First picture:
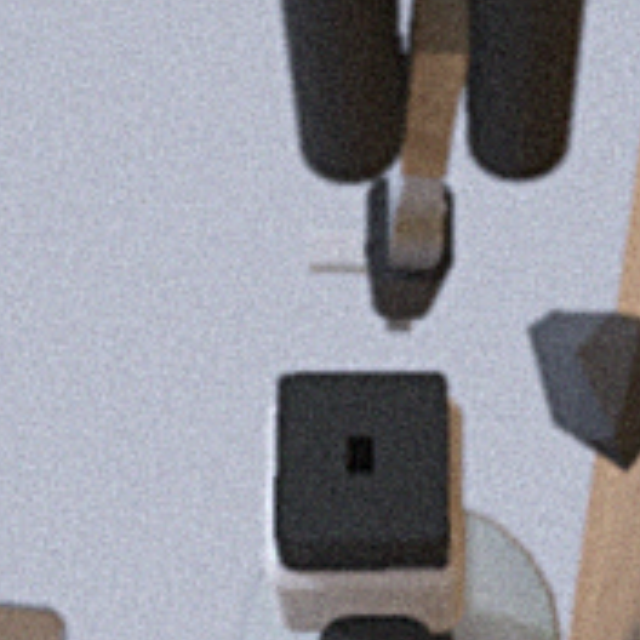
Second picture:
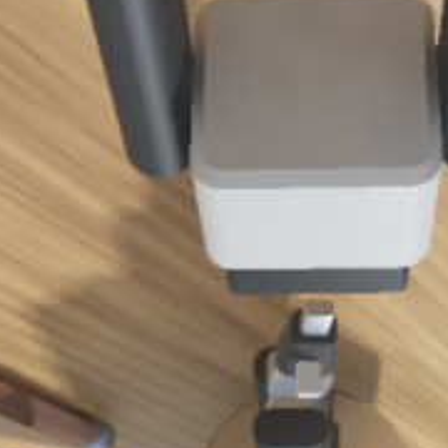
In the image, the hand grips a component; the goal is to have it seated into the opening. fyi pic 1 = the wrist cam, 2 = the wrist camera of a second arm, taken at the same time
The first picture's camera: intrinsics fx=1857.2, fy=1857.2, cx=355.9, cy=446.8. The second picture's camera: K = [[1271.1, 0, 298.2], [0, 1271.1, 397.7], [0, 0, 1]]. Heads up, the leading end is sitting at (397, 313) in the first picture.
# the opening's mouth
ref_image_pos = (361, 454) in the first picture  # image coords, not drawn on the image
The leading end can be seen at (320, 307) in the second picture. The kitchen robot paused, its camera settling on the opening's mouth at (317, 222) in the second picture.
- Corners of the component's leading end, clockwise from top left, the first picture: (383, 293), (411, 293), (411, 334), (383, 333)
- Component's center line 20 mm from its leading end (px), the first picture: (411, 214)
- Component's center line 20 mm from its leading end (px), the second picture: (303, 360)
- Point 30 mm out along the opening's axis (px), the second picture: (318, 343)
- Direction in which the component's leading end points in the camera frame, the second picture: [0.10, -0.30, -0.95]
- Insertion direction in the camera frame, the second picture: [-0.02, -0.37, -0.93]
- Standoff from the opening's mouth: 28.5 mm
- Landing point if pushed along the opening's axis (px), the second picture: (319, 186)
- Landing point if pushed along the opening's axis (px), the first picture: (404, 451)
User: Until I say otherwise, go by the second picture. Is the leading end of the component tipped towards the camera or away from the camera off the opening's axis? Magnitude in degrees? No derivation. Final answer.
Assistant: 4° towards
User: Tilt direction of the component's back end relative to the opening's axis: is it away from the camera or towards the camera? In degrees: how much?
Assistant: 4° away
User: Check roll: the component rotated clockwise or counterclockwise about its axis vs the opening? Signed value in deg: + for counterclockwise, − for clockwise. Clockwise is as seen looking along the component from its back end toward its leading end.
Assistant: 0
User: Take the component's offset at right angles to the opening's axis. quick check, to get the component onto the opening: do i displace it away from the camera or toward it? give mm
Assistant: toward the camera, 4.1 mm
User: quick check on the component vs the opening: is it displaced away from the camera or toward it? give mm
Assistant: away from the camera, 4.1 mm
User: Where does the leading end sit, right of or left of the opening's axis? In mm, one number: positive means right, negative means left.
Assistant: 0.2
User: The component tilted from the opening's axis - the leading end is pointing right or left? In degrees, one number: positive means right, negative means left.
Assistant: 7
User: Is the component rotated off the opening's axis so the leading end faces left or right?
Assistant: Right
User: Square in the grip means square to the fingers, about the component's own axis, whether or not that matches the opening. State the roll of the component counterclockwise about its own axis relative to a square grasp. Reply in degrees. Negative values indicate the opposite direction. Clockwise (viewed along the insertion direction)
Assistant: 0
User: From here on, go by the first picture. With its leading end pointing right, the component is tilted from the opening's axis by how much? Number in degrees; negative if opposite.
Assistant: -4
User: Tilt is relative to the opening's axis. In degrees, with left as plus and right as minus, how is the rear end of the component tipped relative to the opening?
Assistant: -4°
